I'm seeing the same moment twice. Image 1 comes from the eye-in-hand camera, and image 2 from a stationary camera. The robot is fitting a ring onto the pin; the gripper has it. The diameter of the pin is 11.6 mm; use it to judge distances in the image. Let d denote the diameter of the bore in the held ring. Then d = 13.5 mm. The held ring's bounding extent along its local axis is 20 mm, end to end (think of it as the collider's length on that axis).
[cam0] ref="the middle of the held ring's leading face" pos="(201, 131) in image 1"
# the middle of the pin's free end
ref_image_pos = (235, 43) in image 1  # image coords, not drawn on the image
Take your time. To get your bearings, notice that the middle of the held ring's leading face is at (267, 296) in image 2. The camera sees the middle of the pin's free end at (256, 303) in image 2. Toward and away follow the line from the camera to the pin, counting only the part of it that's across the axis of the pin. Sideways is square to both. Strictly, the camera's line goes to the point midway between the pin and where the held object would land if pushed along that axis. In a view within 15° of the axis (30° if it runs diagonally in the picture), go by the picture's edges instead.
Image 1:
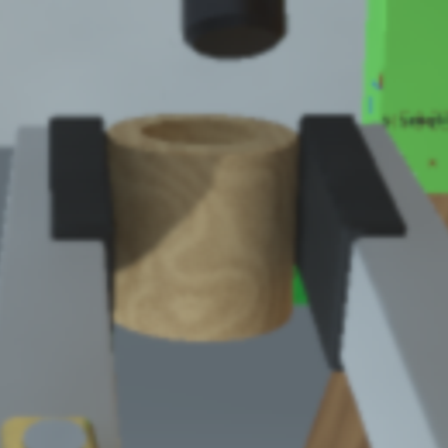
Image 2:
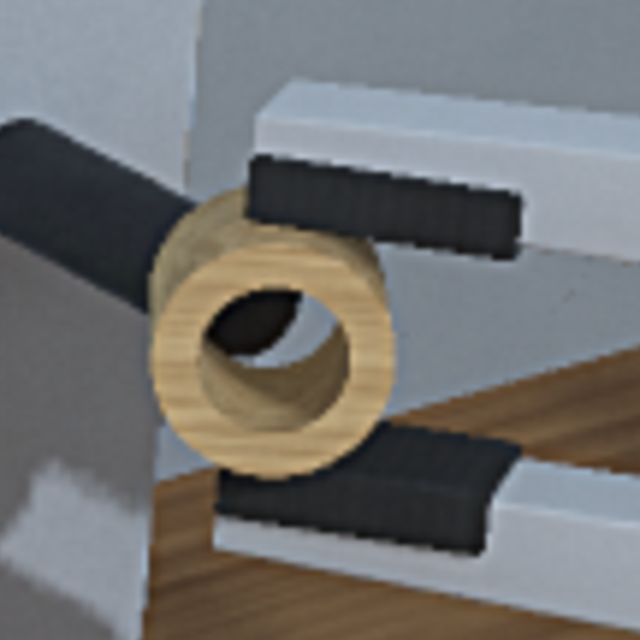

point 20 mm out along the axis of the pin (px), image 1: (245, 220)
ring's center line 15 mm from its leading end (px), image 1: (198, 261)
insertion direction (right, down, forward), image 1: [-0.01, -0.95, 0.33]
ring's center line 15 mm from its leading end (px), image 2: (272, 343)
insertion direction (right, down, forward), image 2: [-0.64, -0.26, 0.73]
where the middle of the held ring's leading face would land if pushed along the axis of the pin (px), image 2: (217, 269)
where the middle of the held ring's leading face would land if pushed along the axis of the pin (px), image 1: (197, 60)
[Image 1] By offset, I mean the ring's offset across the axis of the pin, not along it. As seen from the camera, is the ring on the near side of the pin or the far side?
far
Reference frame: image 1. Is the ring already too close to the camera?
No
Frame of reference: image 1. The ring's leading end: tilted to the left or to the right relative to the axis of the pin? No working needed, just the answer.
right
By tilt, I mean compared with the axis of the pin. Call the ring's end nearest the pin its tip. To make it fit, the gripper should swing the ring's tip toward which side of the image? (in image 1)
Left
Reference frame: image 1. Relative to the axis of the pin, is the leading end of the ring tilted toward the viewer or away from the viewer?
toward
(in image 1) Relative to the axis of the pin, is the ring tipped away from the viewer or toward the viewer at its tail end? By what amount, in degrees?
31 degrees away
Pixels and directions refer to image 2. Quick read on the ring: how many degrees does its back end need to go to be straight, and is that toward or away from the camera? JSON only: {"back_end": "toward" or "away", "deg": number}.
{"back_end": "away", "deg": 29}
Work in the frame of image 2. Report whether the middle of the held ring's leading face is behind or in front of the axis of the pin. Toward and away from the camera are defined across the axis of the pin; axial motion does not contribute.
in front
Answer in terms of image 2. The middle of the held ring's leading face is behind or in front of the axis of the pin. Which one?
in front
